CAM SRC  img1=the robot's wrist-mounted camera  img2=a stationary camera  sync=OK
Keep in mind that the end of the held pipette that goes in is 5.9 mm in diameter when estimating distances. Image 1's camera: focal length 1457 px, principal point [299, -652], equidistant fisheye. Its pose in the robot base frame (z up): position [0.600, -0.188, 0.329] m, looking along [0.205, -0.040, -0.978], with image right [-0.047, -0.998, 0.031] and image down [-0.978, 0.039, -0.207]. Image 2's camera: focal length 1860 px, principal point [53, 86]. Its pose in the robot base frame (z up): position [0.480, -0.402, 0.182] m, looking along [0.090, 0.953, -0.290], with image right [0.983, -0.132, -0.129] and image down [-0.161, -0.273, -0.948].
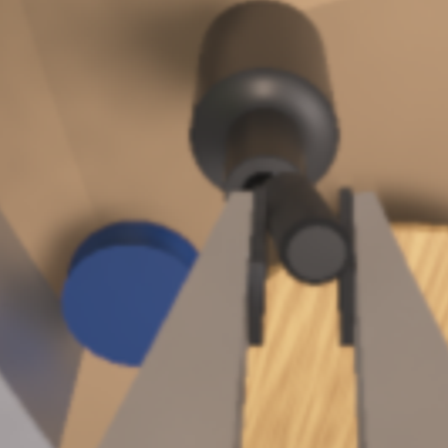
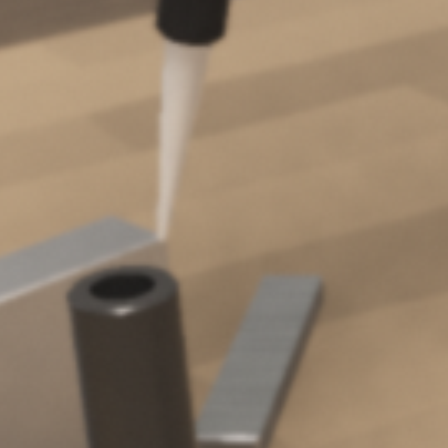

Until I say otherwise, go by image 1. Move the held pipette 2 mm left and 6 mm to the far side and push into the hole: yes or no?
No. Tilt the held pipette's rear end 3 deg left and 13 deg to the far side, pivoting on its tip. Then make that move, and push it straight in.
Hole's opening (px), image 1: [265, 193]
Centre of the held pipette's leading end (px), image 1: [276, 176]
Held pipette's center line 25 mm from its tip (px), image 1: [287, 197]
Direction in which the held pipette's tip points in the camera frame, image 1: [-0.08, 0.43, 0.90]
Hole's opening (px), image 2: [122, 286]
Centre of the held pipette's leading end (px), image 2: [161, 238]
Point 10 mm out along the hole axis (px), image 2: [112, 213]
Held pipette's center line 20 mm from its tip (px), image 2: [182, 88]
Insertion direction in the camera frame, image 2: [0.13, 0.95, 0.29]
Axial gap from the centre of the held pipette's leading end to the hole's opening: 6 mm
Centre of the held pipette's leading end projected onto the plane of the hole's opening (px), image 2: [167, 285]
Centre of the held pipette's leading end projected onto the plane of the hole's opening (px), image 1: [276, 164]
